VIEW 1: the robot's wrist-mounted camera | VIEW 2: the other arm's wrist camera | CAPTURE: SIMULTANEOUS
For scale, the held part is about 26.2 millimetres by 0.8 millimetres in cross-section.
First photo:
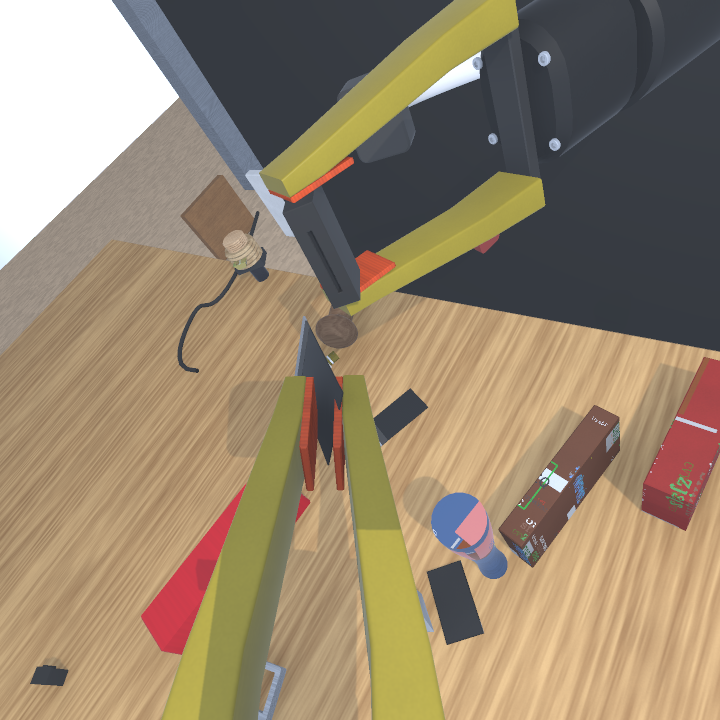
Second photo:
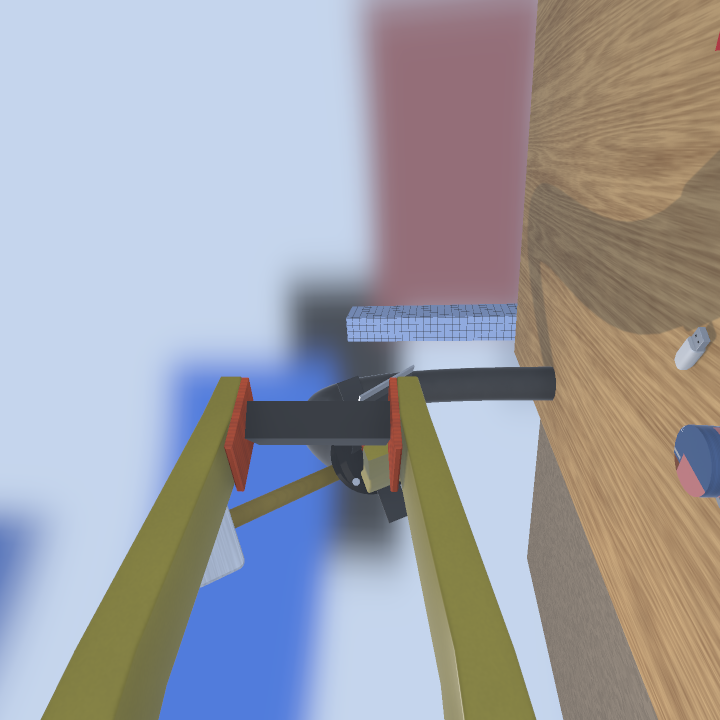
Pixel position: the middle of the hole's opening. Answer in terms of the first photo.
[325, 263]

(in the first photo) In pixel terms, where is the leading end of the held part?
[299, 347]

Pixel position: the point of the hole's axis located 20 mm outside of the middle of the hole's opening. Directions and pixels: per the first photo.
[323, 295]

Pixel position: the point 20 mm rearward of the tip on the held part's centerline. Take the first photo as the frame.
[311, 374]

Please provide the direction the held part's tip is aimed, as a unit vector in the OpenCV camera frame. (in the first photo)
[-0.30, -0.49, 0.82]

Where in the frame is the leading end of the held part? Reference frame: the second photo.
[387, 380]

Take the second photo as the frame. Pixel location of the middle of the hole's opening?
[327, 428]

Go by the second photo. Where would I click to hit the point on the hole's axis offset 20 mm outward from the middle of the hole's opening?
[330, 435]

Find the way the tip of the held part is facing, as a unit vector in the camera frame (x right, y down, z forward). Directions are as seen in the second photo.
[0.07, -0.57, -0.82]

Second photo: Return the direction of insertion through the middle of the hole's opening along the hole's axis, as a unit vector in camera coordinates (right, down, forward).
[0.01, -0.26, -0.97]

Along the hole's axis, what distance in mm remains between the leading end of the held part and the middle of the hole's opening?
14.4 mm

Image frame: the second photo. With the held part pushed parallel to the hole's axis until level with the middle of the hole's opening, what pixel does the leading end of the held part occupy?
[390, 371]

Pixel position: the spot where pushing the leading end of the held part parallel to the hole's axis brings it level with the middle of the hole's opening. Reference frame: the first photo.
[302, 324]

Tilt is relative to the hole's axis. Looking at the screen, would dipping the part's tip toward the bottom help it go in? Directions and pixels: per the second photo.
Yes

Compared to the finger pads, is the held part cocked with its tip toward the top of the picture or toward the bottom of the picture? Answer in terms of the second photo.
Up

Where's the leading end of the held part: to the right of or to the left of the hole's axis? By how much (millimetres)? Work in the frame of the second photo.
Right, 21.8 mm

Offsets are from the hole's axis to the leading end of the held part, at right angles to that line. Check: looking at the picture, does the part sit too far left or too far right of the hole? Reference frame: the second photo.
Too far right

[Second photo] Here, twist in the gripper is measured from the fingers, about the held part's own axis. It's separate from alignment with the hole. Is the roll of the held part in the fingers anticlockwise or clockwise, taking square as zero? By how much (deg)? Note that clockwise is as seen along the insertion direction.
Clockwise, 12°

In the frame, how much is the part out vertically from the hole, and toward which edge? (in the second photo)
20.1 mm, toward the top edge

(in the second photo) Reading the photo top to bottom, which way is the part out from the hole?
Toward the top

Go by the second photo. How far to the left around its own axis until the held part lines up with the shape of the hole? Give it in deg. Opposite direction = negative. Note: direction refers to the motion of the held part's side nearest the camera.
35

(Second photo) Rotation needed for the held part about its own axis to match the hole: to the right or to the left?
Left

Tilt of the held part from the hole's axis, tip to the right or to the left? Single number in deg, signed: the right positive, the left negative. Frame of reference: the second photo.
4

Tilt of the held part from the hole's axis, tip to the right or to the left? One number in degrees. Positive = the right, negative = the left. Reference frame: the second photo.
4
